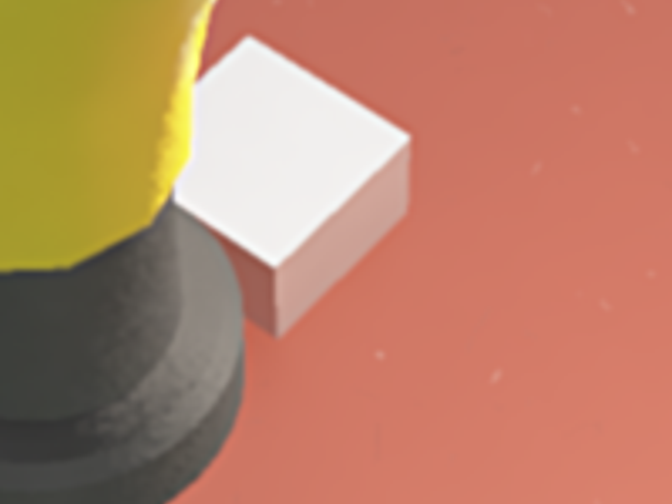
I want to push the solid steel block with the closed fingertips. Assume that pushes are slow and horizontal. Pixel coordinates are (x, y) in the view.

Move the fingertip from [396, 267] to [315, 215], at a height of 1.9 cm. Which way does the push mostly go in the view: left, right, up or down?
left

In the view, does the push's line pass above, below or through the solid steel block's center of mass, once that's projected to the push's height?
Through it

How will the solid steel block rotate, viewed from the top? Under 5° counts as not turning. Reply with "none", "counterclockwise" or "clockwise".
none
